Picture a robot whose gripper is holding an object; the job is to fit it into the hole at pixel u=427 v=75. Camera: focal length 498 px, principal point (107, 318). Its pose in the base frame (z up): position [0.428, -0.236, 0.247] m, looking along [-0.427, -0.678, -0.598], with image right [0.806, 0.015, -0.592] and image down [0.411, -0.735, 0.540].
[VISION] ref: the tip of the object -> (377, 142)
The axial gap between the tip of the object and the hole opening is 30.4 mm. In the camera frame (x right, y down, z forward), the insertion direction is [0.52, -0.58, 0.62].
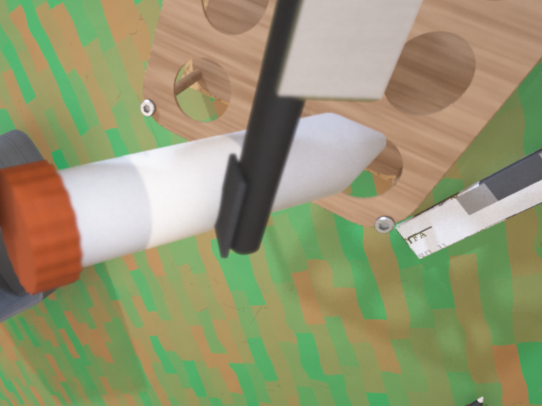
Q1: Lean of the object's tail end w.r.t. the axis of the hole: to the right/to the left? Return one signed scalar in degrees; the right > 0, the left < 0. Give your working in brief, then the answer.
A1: Leading end at (377, 142)
50 mm back along its center line: (235, 178)
If it were straight, that would be at (335, 224)
The difference has a component of 113.9 px to the left
At about 4.3 px/mm, that's 113.9 / 4.3 = 26.5 mm
Its tail end leans asin(26.5 / 50) = 32° that way, so its leading end points to the right
Final answer: -32
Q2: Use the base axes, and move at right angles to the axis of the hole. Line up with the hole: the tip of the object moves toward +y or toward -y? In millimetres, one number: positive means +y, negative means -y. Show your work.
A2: Move to the right ≈ 4.1 mm, along [0.99, -0.07, -0.08]
Move further from the camera ≈ -11.1 mm, along [-0.07, -1.00, -0.01]
y: 4.1 × -0.07 + -11.1 × -1.0 = 10.8 mm
Final answer: 10.8
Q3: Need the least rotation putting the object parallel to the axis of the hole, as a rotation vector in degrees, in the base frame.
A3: [0, 32, 1]
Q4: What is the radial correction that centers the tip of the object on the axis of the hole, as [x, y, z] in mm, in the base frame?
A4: [4.8, 10.8, -0.2]
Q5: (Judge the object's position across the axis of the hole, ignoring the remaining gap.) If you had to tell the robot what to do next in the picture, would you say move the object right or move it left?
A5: I'd say move it right.
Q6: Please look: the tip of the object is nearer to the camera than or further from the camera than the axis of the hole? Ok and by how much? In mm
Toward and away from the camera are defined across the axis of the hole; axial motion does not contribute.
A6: Further, 11.1 mm
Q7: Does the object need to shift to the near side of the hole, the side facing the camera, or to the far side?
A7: near
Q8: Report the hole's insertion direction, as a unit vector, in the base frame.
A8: [-0.08, 0.02, -1.00]
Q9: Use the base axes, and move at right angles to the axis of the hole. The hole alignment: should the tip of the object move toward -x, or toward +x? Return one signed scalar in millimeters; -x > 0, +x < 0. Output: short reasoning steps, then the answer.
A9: Move to the right ≈ 4.1 mm, along [0.99, -0.07, -0.08]
Move further from the camera ≈ -11.1 mm, along [-0.07, -1.00, -0.01]
x: 4.1 × 0.99 + -11.1 × -0.07 = 4.8 mm
Final answer: -4.8
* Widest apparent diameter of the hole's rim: 99 px
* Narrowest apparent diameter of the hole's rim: 77 px
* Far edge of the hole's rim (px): (407, 114)
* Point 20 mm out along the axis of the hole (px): (417, 95)
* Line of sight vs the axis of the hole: 15°
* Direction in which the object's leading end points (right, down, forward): [0.90, -0.30, 0.33]
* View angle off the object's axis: 39°
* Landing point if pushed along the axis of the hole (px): (395, 108)
